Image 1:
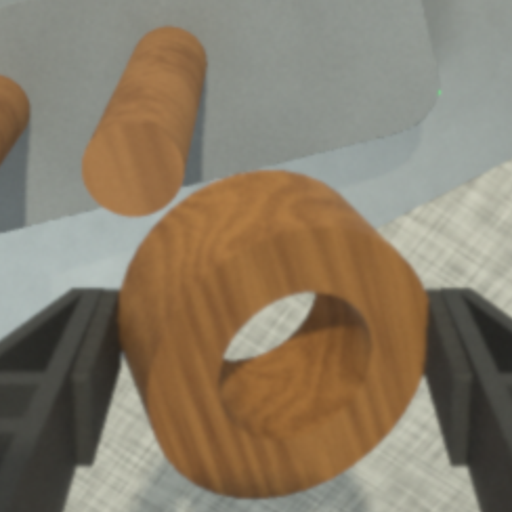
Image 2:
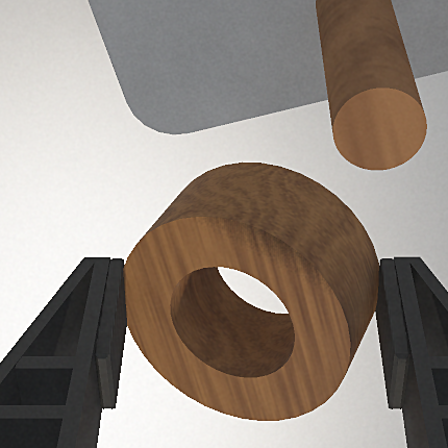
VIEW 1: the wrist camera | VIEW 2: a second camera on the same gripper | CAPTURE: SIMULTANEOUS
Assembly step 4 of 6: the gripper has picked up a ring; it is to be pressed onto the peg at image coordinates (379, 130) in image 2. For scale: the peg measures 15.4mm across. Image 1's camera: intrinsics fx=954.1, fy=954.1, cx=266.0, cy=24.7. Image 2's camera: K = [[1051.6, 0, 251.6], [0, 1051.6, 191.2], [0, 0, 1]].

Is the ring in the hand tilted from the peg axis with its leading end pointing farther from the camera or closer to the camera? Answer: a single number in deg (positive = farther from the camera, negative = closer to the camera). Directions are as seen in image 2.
4

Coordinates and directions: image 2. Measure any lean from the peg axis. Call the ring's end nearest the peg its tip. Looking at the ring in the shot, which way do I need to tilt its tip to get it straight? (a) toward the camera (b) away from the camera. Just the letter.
a

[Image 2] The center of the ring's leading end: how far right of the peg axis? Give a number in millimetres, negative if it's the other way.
-18.3
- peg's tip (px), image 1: (132, 170)
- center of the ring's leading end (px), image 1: (249, 294)
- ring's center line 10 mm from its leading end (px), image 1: (281, 343)
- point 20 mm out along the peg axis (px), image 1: (111, 232)
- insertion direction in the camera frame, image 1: [0.00, -0.26, 0.97]
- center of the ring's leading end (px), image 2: (270, 262)
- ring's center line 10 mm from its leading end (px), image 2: (243, 304)
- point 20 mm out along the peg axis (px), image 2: (393, 195)
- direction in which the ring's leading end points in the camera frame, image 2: [0.36, -0.48, 0.80]
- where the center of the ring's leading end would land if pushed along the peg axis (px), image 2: (267, 133)
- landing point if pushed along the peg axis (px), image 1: (254, 166)
